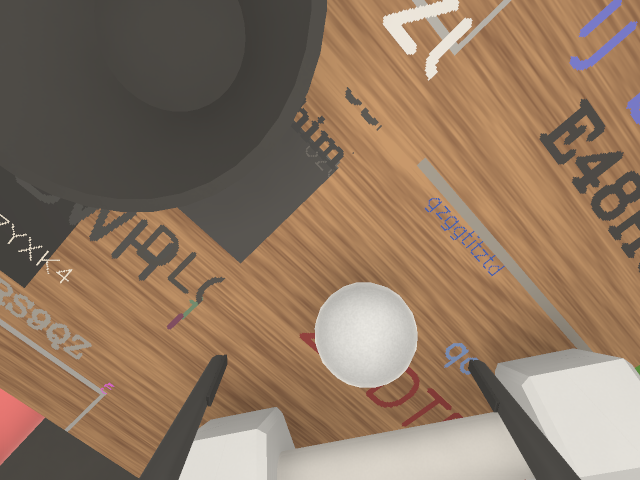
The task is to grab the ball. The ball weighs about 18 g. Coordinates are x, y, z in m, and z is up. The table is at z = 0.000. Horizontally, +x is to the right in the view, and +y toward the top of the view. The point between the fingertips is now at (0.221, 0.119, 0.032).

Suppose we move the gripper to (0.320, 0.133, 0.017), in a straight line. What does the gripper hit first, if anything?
The ball
